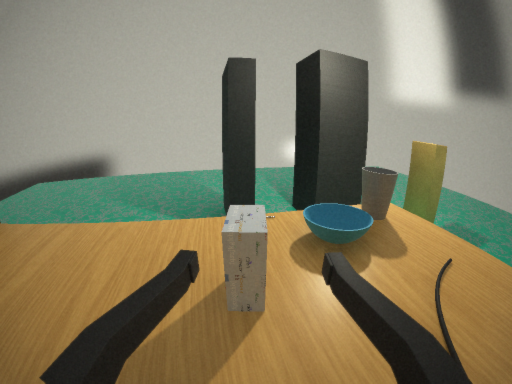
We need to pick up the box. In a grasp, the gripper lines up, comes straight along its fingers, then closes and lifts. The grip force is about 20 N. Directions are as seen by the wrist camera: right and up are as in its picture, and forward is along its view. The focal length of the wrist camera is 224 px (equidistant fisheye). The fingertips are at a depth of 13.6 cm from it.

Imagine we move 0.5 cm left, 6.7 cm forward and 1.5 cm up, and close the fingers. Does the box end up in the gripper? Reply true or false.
true

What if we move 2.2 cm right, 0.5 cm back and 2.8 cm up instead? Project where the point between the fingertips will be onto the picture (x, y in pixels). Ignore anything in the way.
[297, 220]
